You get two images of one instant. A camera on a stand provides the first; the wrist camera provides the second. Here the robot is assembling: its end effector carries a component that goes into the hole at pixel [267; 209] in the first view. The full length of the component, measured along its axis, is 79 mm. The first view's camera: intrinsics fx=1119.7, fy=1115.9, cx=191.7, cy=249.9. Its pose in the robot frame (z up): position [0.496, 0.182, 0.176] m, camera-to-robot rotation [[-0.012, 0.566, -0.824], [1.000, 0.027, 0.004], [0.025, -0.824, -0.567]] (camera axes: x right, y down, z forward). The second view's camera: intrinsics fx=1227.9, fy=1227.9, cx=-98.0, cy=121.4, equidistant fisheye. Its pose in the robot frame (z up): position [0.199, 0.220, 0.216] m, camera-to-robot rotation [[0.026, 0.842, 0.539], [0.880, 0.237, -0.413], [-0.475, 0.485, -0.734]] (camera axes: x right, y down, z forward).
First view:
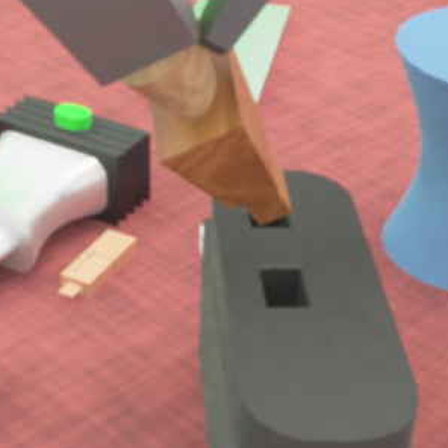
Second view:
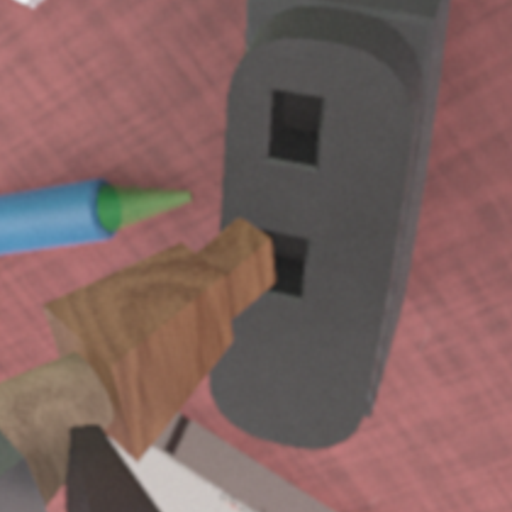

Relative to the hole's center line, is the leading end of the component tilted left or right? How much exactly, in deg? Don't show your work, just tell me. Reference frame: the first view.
Right, 25.9 degrees
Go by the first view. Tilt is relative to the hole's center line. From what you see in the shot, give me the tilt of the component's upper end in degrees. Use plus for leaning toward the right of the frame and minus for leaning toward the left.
-25.9°
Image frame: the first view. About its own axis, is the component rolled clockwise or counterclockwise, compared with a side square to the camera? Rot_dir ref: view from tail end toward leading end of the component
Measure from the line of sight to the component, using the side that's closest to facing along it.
Clockwise
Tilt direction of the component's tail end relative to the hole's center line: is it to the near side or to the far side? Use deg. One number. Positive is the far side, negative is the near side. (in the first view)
-23.2
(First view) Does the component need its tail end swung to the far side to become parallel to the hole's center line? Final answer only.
Yes
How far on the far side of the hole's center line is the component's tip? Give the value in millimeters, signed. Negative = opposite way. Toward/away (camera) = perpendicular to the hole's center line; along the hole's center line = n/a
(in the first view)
-15
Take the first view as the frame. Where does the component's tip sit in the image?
(271, 198)
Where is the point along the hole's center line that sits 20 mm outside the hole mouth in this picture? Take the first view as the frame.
(273, 123)
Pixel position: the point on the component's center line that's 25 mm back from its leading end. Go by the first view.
(214, 118)
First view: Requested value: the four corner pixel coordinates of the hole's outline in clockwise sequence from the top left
(244, 194), (282, 193), (290, 225), (251, 226)
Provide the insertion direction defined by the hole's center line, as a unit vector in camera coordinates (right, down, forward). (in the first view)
[-0.02, 0.82, 0.57]
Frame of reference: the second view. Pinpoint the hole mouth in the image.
(293, 130)
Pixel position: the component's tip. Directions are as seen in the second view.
(258, 249)
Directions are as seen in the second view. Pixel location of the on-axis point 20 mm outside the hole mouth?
(262, 199)
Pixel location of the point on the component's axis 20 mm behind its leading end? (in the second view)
(163, 328)
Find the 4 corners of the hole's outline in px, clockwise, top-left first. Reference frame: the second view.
(271, 91), (322, 99), (315, 168), (266, 159)
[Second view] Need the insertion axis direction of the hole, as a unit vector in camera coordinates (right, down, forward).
[0.48, -0.48, 0.73]
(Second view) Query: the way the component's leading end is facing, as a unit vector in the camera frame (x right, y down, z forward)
[0.79, -0.56, 0.24]
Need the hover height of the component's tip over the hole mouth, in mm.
12 mm
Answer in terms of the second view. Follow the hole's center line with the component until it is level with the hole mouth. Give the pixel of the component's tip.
(276, 207)
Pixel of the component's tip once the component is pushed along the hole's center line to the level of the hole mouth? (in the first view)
(267, 250)
